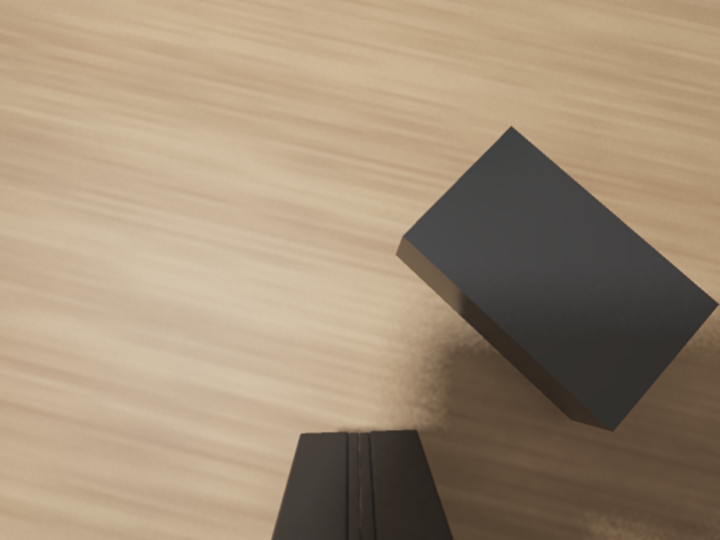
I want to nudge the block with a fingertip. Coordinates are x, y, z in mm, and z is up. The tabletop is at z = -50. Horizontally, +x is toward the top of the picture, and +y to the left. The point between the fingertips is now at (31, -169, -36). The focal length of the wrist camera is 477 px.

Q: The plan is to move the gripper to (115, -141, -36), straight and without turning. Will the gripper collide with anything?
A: No

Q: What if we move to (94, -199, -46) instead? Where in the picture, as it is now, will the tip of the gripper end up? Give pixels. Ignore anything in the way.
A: (482, 176)
